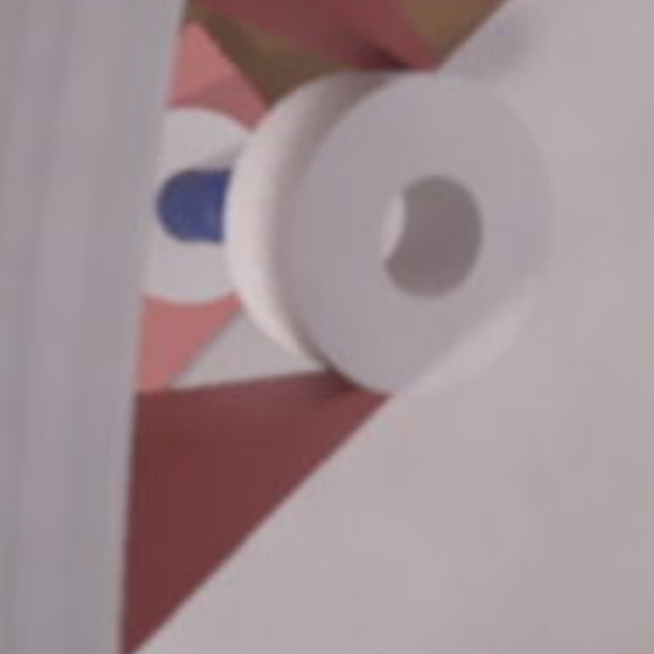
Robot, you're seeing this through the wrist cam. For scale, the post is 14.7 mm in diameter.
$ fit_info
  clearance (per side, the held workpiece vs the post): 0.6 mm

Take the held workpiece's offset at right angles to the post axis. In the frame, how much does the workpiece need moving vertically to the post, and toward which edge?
1.1 mm, toward the top edge

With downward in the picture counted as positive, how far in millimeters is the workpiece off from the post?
+1.1 mm

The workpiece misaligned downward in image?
Yes

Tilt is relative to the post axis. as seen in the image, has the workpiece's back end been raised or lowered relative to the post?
it's been lowered.

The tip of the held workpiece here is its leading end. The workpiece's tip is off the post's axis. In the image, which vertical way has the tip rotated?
Up

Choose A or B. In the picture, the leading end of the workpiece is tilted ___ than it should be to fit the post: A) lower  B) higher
B

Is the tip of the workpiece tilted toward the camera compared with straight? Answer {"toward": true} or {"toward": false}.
{"toward": true}

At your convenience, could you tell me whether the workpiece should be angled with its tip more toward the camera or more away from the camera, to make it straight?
Away

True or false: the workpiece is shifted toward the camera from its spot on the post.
True

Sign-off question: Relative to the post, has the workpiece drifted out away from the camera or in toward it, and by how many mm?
In toward the camera, 1.3 mm
